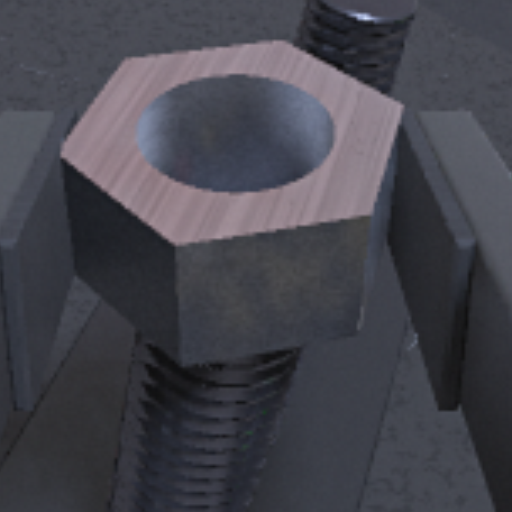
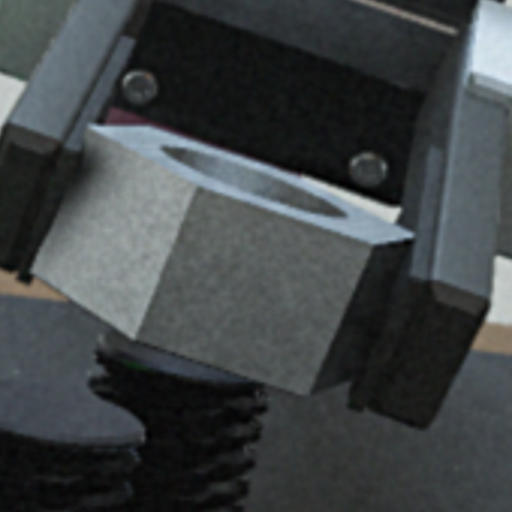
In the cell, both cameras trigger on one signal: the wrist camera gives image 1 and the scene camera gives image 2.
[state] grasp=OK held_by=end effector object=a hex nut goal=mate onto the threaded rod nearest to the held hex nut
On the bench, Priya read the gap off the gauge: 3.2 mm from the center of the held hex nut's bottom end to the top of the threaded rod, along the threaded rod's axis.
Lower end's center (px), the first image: [235, 250]
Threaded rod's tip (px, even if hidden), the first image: [231, 285]
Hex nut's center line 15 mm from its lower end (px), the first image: [235, 144]
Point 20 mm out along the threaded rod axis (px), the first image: [264, 147]
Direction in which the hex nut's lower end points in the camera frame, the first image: [0.00, 0.86, 0.51]
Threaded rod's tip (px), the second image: [186, 352]
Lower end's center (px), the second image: [192, 328]
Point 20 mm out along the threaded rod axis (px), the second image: [225, 172]
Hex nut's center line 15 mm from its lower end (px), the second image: [245, 198]
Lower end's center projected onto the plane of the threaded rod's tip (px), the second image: [186, 356]
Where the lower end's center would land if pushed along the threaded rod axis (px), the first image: [230, 270]
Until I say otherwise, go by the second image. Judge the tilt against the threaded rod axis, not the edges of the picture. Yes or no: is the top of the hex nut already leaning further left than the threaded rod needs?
no
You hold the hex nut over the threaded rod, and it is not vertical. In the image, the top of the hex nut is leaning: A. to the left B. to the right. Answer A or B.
B
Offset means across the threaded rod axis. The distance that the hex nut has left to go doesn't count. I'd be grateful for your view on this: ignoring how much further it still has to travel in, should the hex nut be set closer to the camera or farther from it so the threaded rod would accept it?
farther
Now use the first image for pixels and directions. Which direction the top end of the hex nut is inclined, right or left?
It is inclined to the left.
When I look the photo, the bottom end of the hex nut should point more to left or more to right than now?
left
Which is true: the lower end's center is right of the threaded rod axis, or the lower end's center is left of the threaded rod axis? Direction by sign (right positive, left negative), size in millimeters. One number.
0
